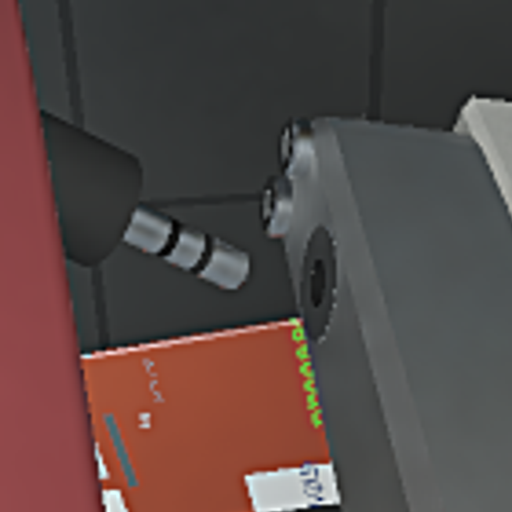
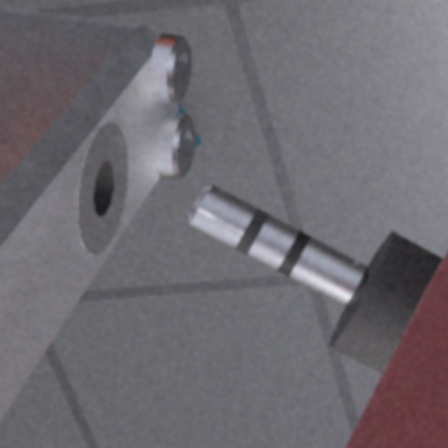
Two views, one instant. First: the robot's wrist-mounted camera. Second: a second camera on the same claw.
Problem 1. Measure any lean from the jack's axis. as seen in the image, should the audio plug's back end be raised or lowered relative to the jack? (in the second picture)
it should be raised.
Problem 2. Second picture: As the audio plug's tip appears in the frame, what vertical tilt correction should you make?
Tip tilted down
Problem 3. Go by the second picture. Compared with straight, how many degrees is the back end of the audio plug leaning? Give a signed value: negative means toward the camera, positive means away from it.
+13°
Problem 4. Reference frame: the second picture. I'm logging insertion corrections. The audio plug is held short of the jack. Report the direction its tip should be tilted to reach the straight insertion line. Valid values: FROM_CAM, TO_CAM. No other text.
FROM_CAM
